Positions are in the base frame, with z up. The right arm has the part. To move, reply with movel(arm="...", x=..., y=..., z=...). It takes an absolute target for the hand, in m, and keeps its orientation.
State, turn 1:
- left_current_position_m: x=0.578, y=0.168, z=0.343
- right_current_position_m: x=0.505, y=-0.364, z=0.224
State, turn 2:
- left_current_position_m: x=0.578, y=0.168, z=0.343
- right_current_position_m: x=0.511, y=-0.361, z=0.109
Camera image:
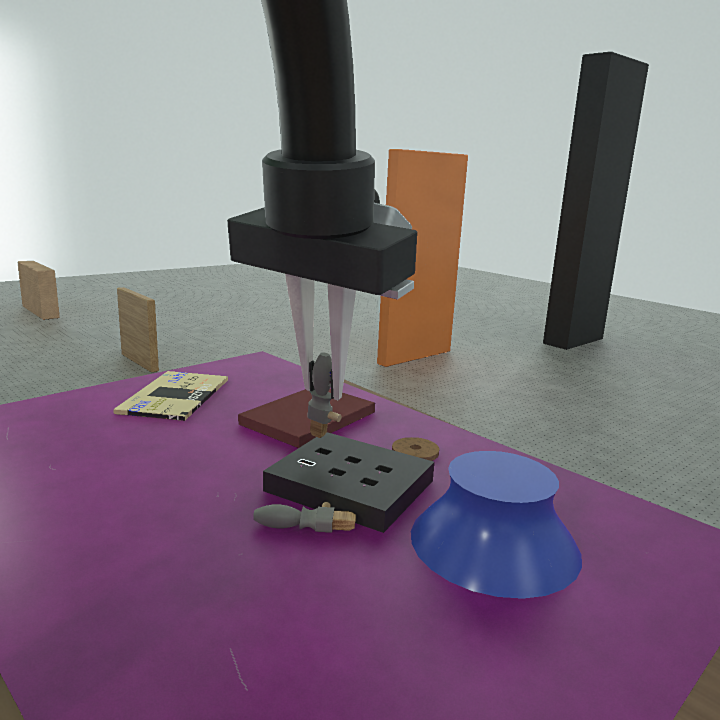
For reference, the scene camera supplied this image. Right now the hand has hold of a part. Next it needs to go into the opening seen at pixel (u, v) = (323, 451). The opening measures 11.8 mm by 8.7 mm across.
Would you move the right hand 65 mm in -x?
movel(arm="right", x=0.446, y=-0.361, z=0.109)

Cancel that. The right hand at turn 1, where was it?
x=0.505, y=-0.364, z=0.224

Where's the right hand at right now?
x=0.511, y=-0.361, z=0.109
